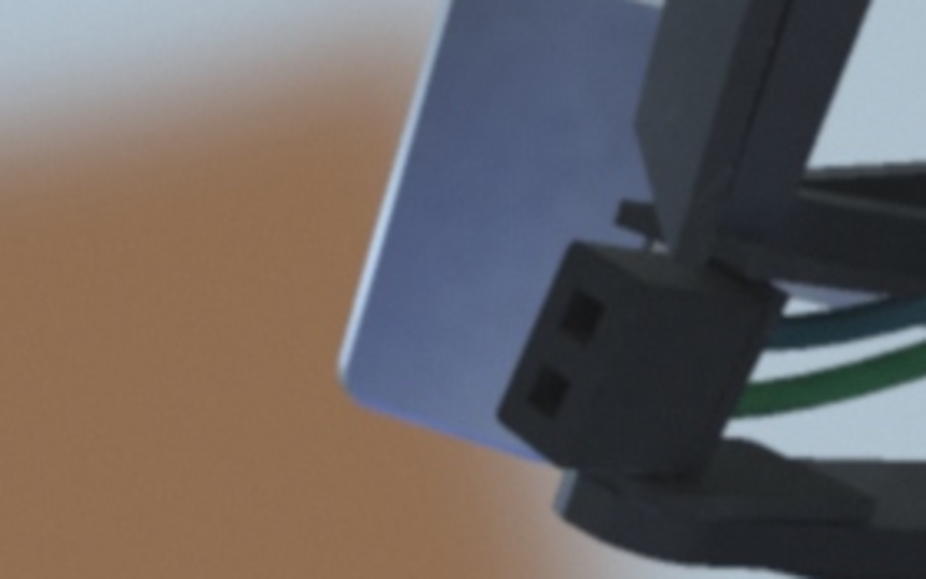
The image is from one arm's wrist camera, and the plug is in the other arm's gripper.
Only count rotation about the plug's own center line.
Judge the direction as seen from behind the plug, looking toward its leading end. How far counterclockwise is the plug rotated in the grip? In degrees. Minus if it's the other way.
+7
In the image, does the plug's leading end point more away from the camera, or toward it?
toward
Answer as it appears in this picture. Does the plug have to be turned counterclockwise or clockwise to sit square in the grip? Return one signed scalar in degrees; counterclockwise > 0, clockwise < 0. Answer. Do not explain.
+7
